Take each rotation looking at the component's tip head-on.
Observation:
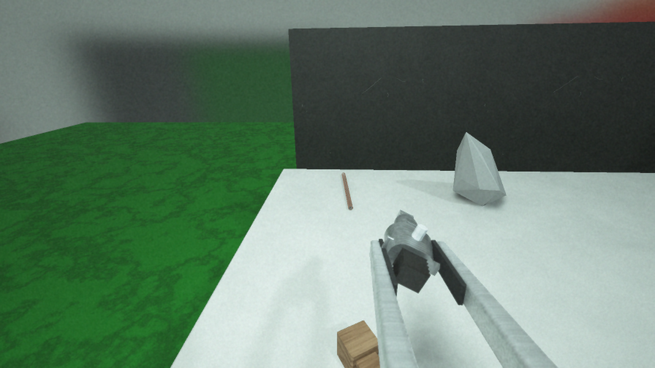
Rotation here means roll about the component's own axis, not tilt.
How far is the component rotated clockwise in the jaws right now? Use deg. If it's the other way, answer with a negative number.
-22.7
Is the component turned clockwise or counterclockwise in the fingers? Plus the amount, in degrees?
counterclockwise, 22.7 degrees
